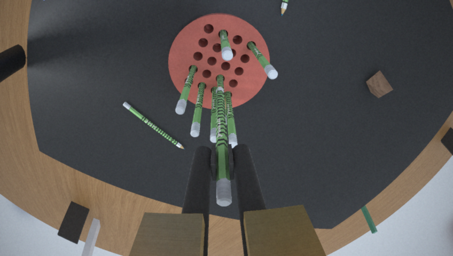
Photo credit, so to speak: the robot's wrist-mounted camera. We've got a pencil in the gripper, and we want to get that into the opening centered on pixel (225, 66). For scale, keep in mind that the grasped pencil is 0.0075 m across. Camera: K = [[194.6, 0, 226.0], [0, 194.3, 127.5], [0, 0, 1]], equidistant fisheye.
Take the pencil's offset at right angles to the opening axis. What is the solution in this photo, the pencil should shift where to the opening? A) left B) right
B

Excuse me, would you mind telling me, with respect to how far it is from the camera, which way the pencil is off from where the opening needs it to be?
Too far from the camera

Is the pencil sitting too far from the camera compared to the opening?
Yes
